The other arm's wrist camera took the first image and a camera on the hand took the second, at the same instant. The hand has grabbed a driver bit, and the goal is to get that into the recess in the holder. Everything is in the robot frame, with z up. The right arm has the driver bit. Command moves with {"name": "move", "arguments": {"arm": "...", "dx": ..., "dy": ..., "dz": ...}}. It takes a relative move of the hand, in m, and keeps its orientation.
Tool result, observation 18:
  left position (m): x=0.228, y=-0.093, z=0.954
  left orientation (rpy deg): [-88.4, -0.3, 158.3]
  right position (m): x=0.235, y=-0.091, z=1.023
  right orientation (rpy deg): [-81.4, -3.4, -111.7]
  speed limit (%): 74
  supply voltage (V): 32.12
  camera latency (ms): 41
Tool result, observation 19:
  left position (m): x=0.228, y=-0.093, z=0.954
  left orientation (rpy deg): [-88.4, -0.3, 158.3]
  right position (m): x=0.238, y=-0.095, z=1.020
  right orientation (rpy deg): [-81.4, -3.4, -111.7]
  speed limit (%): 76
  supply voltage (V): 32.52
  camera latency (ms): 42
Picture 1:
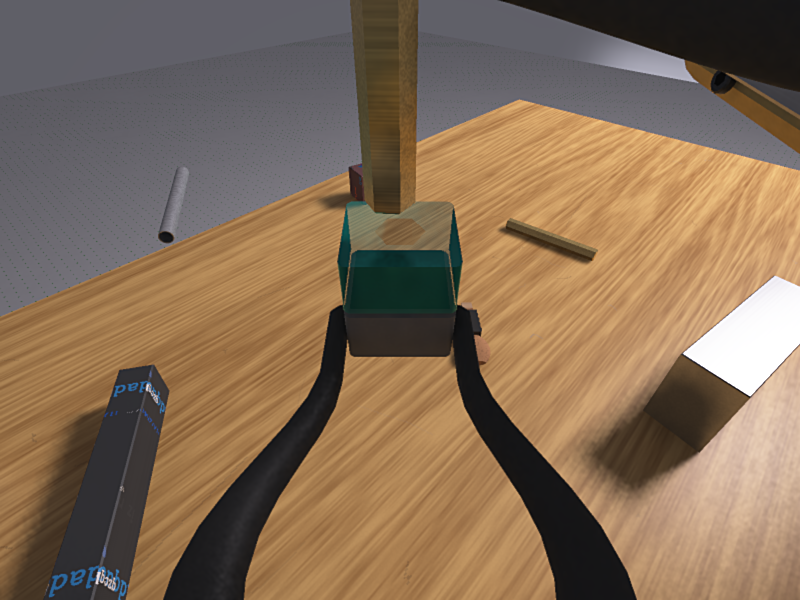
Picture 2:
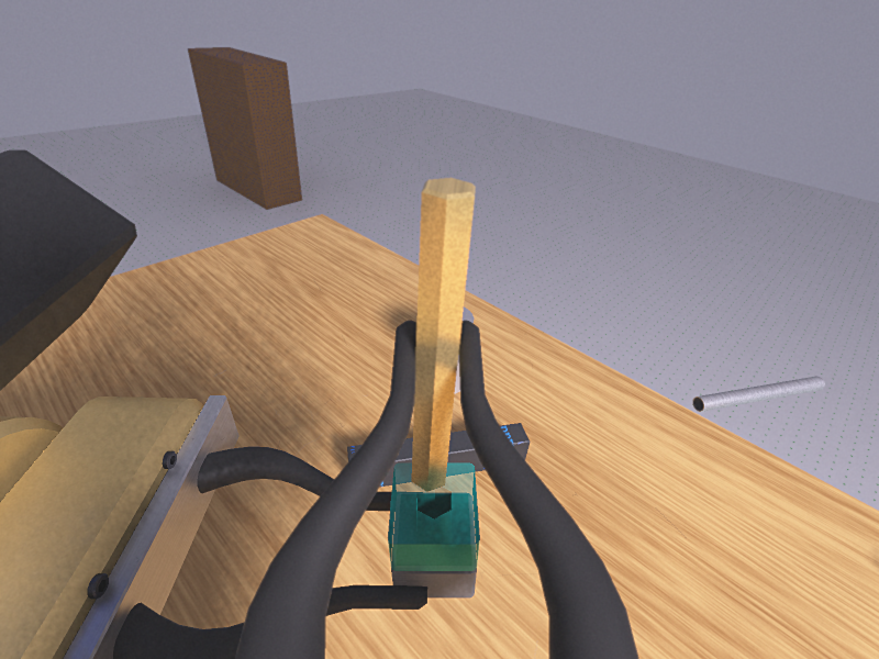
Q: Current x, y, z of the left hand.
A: x=0.228, y=-0.093, z=0.954
